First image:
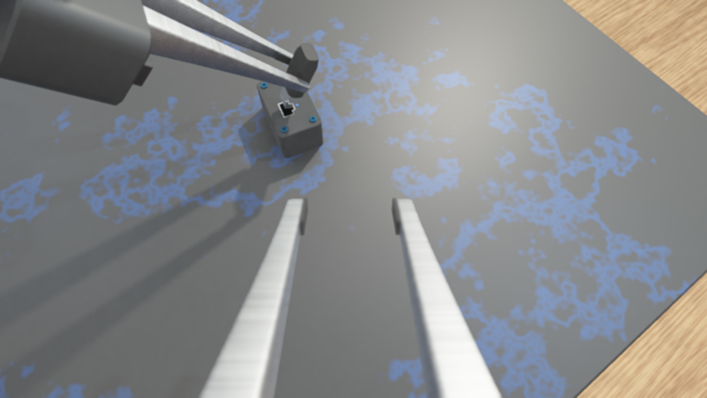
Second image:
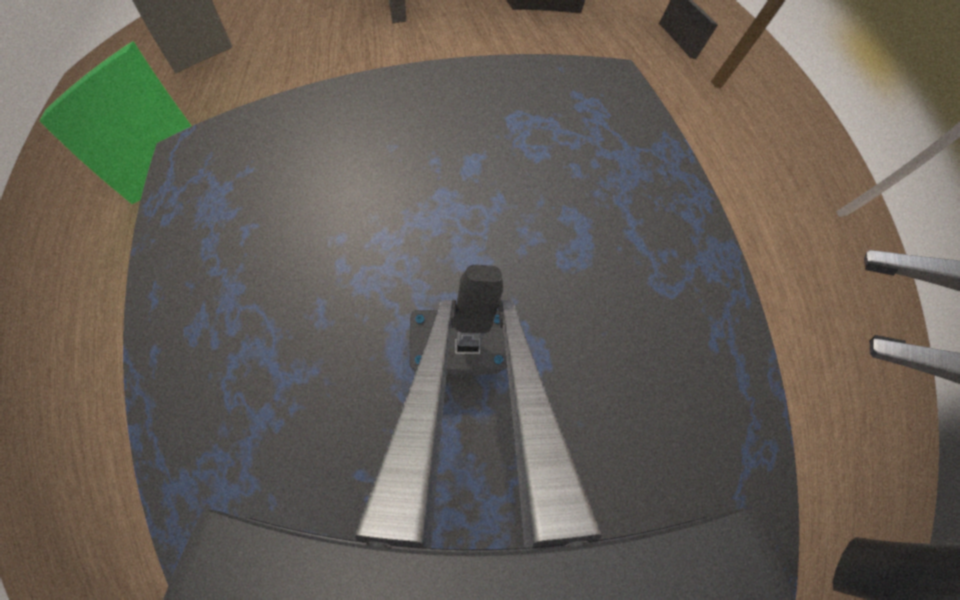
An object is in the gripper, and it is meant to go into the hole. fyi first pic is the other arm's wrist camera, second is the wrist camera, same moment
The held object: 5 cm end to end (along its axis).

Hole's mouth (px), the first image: (286, 109)
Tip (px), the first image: (286, 101)
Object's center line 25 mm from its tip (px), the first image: (297, 78)
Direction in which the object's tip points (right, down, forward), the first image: [-0.41, 0.45, 0.79]
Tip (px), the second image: (468, 341)
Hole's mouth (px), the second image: (467, 346)
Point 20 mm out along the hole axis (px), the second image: (469, 339)
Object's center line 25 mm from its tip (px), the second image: (475, 311)
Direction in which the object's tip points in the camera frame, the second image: [-0.15, 0.64, 0.76]
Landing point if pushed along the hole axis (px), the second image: (467, 343)
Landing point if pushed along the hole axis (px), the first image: (287, 108)

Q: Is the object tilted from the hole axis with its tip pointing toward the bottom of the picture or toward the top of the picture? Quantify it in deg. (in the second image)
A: 23° down

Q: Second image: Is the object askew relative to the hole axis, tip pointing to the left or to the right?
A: Left

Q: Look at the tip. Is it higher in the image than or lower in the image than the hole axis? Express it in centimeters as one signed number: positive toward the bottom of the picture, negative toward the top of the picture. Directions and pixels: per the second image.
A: -0.1
